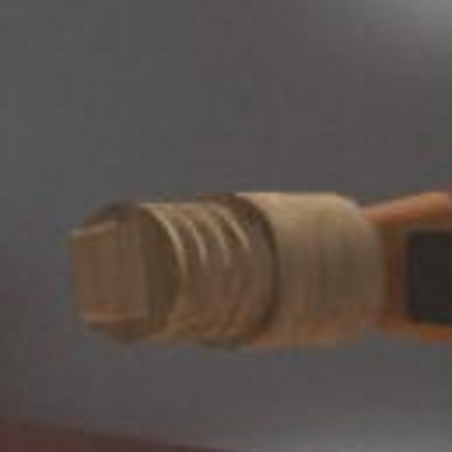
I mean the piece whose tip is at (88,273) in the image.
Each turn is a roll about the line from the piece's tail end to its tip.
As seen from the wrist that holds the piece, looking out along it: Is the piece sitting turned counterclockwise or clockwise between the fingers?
Clockwise
